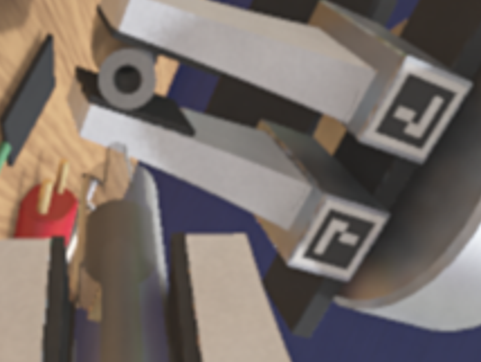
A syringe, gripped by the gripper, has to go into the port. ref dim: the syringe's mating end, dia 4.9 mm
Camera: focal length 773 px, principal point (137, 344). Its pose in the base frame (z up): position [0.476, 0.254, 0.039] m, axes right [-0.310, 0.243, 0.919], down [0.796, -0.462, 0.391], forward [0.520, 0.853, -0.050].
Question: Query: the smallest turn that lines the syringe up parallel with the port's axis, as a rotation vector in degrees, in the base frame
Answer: [0, 0, -1]
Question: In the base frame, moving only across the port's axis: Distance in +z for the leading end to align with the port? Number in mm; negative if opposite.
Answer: -0.3
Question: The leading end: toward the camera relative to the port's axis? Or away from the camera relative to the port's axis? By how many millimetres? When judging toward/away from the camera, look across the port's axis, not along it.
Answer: Away, 7.9 mm
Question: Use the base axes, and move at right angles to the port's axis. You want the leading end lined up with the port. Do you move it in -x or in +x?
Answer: -x
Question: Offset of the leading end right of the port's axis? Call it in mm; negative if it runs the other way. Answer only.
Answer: -2.6
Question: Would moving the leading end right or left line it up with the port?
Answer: Right
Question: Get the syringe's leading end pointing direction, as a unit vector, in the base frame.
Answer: [-0.01, 0.96, -0.29]
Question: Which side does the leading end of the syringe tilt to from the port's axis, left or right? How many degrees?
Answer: 0°
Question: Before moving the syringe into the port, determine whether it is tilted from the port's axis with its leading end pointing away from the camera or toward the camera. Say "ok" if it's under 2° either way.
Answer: ok
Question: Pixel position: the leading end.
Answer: (117, 153)
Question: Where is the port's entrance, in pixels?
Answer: (127, 79)
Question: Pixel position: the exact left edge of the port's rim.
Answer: (112, 80)
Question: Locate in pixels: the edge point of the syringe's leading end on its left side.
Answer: (105, 153)
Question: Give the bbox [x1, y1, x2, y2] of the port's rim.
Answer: [112, 64, 142, 94]
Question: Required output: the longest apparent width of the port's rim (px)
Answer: 30 px
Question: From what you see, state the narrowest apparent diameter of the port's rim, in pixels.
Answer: 30 px
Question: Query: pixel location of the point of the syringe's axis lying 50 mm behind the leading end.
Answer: (120, 306)
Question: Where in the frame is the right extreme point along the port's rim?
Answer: (142, 78)
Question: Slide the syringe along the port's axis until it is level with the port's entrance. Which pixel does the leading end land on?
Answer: (116, 122)
